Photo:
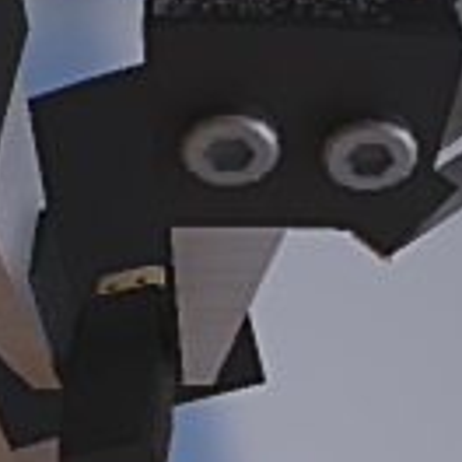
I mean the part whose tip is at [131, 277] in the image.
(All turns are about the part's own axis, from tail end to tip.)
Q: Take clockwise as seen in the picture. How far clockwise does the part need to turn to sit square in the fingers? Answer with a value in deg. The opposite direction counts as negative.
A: 13

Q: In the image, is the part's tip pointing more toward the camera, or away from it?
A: Away

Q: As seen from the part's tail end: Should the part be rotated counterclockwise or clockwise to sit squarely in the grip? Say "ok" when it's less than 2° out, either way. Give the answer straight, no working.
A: Clockwise

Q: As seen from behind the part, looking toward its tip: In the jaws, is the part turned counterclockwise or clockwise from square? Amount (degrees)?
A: 13° counterclockwise

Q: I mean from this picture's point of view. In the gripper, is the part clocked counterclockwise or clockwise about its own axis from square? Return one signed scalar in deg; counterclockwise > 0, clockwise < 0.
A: 13
